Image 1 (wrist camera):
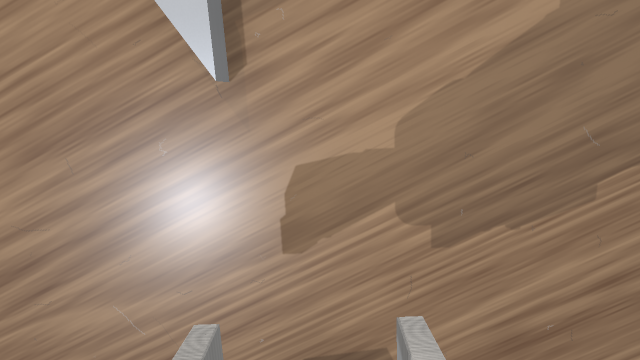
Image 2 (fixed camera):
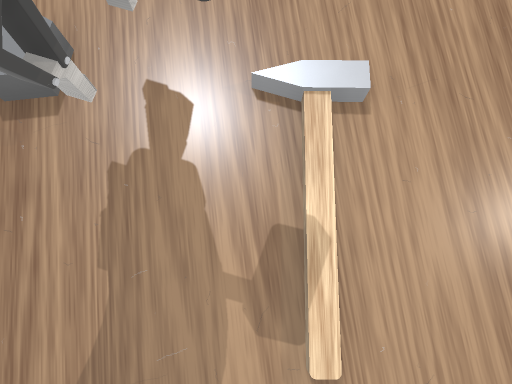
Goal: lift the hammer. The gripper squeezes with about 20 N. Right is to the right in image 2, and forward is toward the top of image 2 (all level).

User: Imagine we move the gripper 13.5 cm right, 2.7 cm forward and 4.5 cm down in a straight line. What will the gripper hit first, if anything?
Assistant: Nothing
